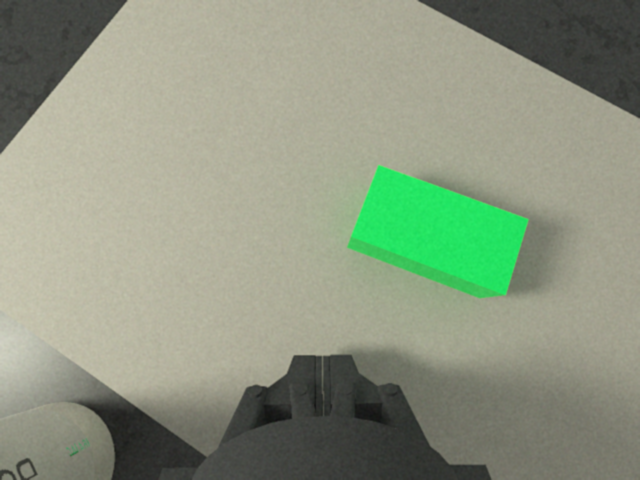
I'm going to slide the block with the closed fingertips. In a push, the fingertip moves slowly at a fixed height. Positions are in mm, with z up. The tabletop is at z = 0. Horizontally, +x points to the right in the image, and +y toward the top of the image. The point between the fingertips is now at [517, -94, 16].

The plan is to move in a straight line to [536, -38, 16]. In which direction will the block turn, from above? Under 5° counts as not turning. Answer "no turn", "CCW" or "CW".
CW
